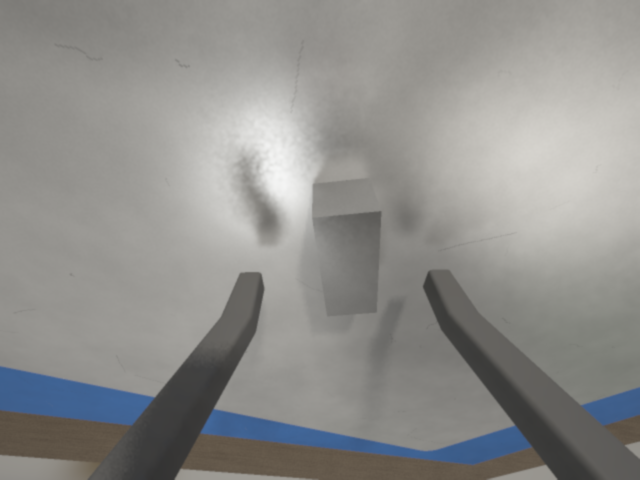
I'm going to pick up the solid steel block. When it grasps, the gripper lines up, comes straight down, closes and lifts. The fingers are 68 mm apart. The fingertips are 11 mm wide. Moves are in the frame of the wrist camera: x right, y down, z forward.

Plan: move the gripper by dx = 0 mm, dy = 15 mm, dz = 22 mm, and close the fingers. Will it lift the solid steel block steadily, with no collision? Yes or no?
No

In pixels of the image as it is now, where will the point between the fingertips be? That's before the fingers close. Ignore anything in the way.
(340, 302)

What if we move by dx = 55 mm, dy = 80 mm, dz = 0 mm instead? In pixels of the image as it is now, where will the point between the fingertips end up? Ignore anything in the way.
(476, 470)

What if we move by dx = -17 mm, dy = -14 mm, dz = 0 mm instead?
(304, 246)

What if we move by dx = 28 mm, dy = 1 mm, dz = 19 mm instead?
(398, 277)

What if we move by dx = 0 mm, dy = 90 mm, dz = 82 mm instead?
(333, 384)

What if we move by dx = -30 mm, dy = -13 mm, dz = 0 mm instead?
(272, 250)

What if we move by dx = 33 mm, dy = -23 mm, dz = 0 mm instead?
(424, 226)
